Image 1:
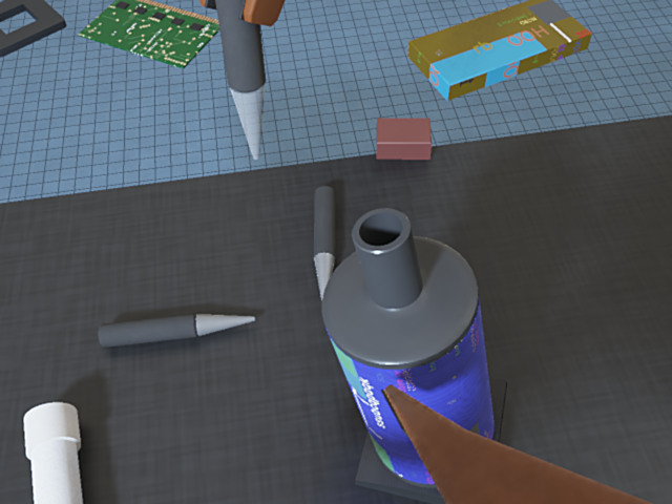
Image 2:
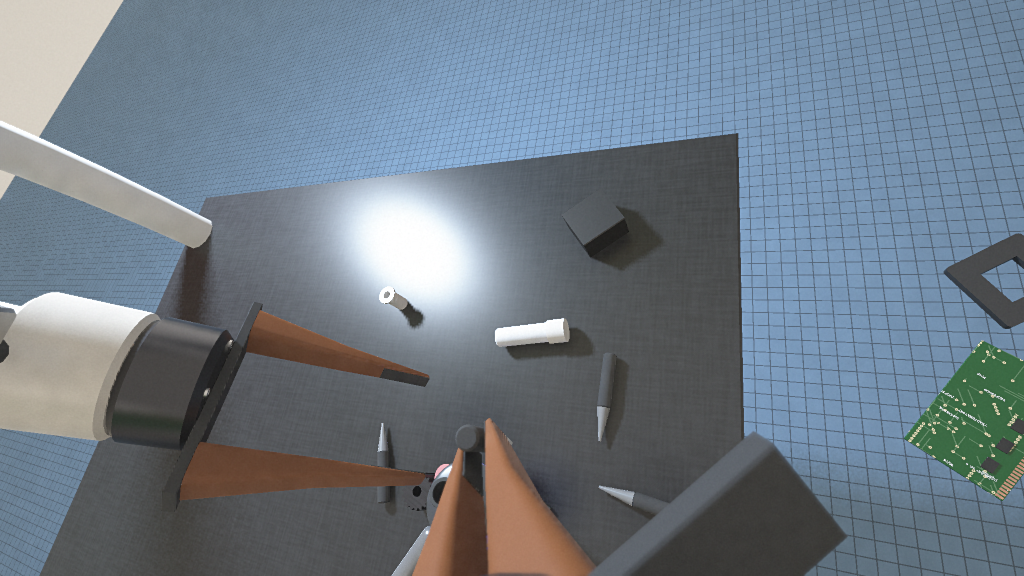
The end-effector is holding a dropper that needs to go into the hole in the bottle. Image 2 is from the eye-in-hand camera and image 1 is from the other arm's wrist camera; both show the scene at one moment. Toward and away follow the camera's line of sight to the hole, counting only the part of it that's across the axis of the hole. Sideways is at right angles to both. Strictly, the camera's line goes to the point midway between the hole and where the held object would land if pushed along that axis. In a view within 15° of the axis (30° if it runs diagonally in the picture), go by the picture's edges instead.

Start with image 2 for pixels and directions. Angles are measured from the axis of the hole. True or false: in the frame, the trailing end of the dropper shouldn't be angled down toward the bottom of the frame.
True

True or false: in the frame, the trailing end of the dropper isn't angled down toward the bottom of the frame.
False

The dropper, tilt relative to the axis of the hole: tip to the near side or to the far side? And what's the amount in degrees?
far side, 6.2 deg

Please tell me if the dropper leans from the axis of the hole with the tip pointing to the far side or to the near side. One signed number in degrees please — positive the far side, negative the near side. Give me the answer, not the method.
6.2

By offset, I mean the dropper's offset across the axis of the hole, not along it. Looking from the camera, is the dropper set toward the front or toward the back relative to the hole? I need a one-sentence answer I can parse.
It is set toward the front.

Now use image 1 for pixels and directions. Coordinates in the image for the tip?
[256, 157]

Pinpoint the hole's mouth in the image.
[380, 229]

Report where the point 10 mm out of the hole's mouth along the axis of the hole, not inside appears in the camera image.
[374, 203]

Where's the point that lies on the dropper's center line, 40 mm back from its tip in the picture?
[240, 31]

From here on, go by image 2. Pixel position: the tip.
[510, 442]

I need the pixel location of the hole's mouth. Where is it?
[442, 492]

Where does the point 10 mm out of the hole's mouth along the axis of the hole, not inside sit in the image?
[434, 489]

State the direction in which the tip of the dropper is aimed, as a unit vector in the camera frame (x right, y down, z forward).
[0.26, 0.34, 0.90]

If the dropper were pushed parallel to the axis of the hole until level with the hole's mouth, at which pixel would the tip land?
[514, 445]

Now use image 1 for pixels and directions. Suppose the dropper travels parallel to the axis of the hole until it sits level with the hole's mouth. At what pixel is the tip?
[262, 173]
